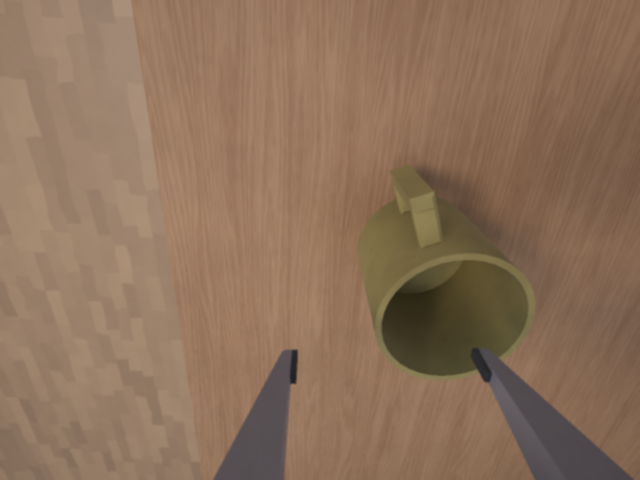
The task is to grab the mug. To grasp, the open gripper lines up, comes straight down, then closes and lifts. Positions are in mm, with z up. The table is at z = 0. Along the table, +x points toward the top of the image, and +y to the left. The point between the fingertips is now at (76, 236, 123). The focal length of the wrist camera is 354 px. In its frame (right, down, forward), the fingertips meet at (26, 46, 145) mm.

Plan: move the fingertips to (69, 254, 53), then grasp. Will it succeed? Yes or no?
Yes

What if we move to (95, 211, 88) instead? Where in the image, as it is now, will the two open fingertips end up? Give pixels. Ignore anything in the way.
(353, 269) and (502, 268)

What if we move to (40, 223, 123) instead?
(329, 412) and (484, 411)

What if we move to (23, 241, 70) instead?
(296, 355) and (412, 354)

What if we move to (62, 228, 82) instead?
(318, 316) and (451, 315)

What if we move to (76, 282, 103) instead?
(200, 322) and (354, 320)

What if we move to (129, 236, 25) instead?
(303, 165) and (422, 165)
